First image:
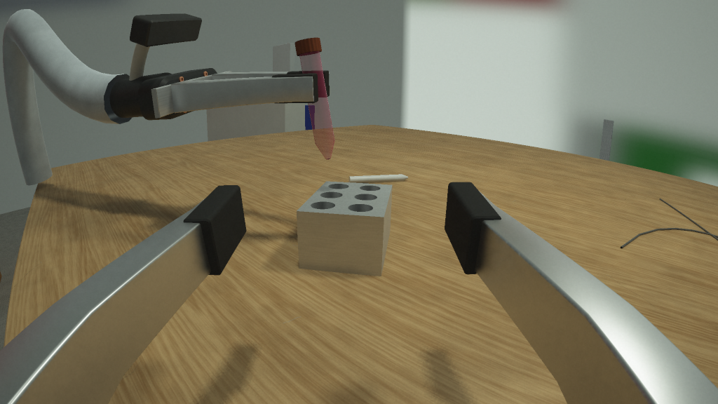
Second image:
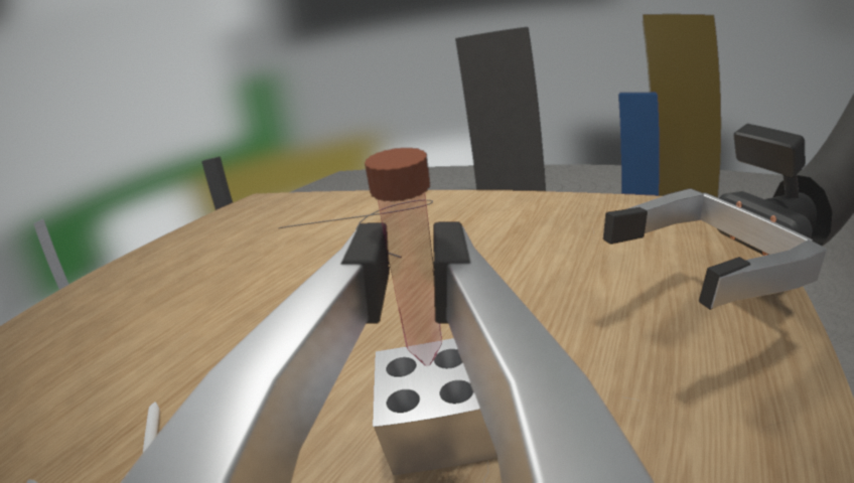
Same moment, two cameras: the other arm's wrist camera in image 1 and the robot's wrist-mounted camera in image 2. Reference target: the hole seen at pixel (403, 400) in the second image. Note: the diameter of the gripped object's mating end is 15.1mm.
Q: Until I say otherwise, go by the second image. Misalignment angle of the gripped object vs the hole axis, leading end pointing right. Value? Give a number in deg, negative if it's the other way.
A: -1

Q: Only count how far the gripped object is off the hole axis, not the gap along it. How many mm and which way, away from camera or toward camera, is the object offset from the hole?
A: 6 mm toward the camera.

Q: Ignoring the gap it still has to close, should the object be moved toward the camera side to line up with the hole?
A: No

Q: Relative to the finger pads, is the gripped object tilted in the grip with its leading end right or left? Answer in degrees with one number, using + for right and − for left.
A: 5

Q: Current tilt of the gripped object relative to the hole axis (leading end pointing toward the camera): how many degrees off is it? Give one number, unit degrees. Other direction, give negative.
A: -10

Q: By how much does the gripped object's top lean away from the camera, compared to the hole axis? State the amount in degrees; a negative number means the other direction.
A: -10
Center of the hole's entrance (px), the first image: (338, 186)
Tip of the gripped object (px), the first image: (328, 159)
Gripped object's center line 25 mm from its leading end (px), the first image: (322, 127)
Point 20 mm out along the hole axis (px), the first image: (338, 162)
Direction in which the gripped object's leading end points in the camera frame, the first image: [0.16, 0.94, 0.30]
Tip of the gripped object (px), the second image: (427, 363)
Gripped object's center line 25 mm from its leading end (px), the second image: (420, 322)
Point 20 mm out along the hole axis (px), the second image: (394, 370)
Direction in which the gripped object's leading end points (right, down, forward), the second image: [0.10, 0.84, 0.53]
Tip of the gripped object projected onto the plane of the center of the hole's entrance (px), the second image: (435, 402)
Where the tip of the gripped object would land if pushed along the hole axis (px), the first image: (328, 190)
